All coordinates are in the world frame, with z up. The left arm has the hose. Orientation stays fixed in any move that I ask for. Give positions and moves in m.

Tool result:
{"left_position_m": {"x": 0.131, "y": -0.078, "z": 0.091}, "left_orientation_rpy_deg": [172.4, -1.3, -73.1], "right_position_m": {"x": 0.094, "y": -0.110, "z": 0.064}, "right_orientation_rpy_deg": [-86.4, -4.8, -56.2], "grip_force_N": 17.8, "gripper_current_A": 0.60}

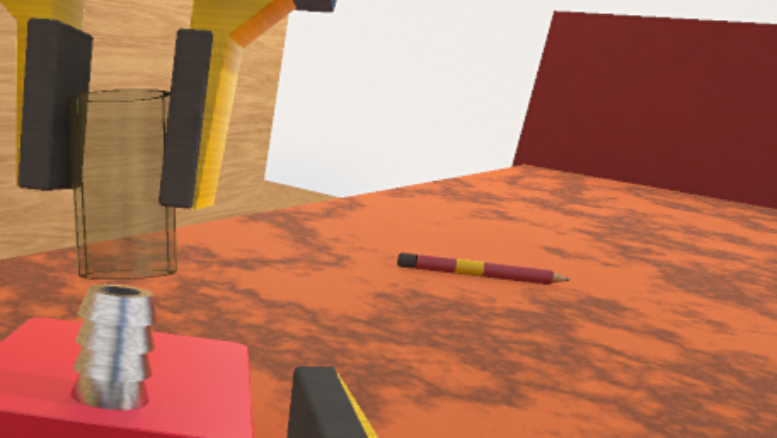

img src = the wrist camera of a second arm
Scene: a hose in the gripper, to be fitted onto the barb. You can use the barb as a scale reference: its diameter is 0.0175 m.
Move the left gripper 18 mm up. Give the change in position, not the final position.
{"x": 0.000, "y": 0.000, "z": 0.018}
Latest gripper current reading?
0.60 A
